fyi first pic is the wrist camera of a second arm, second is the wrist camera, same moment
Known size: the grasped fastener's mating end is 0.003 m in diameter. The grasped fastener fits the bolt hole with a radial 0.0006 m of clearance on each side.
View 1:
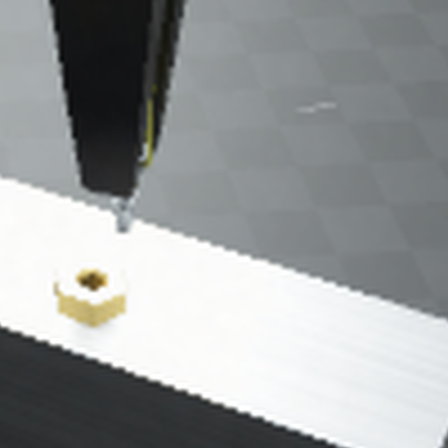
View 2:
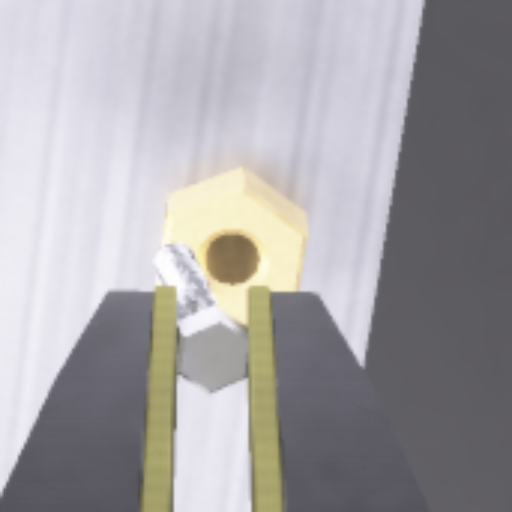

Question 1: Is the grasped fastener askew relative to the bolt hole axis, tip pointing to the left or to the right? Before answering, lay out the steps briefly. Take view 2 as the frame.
Tip at (174, 261)
10 mm back along its center line: (196, 312)
If it were straight, that would be at (172, 318)
The difference has a component of 24.3 px to the right
At about 15.16 px/mm, that's 24.3 / 15.16 = 1.6 mm
Its rear end leans asin(1.6 / 10) = 9° that way, so its tip points to the left
=> Left

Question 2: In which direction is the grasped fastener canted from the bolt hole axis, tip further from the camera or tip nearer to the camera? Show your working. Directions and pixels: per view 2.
Tip at (174, 261)
10 mm back along its center line: (196, 312)
If it were straight, that would be at (172, 318)
The difference has a component of 5.4 px nearer to the camera
At about 14.02 px/mm, that's 5.4 / 14.02 = 0.4 mm
Its rear end leans asin(0.4 / 10) = 2° that way, so its tip points further from the camera
=> Further

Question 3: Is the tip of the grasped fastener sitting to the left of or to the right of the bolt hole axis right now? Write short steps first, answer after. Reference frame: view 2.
Tip at (174, 261), bolt hole at (232, 262)
Gap along the axis ≈ 7.5 mm
Pushed straight in, it lands at (176, 222)
Its miss has a component of 56.5 px to the left
Scale that way ≈ 13.6 px/mm
Offset = 56.5 / 13.6 = 4.2 mm
=> Left

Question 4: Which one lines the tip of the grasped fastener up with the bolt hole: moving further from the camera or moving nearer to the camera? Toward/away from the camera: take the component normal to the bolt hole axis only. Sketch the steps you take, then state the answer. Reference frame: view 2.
View 2: tip at (174, 261), bolt hole at (232, 262)
View 1: tip at (123, 228), bolt hole at (91, 279)
Let g be the gap along the axis, d the offset away from view 2's camera, and s the offset to the right in view 2
s ≈ -4.2 mm
In view 2 it looks -0.2 mm out along the axis: 0.38 g + 0.93 d + 0.03 s = -0.2
In view 1 it looks 7.8 mm out along the axis: 0.78 g + 0.17 d - 0.6 s = 7.8
Solving: g = 7.5 mm, d = -3.1 mm
=> Further

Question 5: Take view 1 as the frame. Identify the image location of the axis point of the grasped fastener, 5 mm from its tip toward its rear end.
(124, 204)

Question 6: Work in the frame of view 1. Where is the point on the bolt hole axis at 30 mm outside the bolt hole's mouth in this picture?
(102, 110)

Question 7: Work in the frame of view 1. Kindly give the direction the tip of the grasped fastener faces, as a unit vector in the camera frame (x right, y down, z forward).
[0.00, 0.71, 0.71]

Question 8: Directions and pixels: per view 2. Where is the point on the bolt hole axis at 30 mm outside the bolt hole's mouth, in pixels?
(236, 449)

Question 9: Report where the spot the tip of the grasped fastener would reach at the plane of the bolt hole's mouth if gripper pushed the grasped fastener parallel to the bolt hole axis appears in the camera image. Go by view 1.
(120, 267)

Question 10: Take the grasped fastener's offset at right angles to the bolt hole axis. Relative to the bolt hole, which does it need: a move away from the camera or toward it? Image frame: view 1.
toward

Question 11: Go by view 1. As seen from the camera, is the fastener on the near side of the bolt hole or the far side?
far
